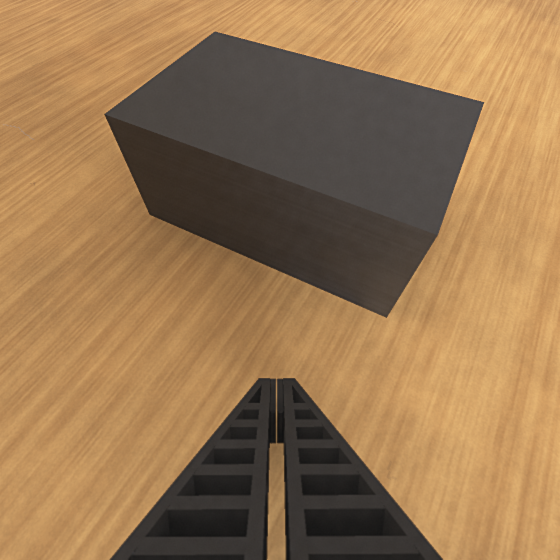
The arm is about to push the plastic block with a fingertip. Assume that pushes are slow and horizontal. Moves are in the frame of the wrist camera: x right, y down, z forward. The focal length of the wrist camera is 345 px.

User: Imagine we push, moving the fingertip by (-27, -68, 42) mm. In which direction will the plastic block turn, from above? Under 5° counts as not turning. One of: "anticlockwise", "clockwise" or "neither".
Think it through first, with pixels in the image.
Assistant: The push goes from (276, 392) to (214, 197).
In the image, it goes mostly up.
The center of mass is at (295, 165). Projected to the push's height, it's at (293, 195).
The push's line passes left of the center of mass.
Pushing up, left of the center of mass, turns it clockwise.
Answer: clockwise

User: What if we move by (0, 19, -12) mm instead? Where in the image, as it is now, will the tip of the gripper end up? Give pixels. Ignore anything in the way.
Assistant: (276, 478)
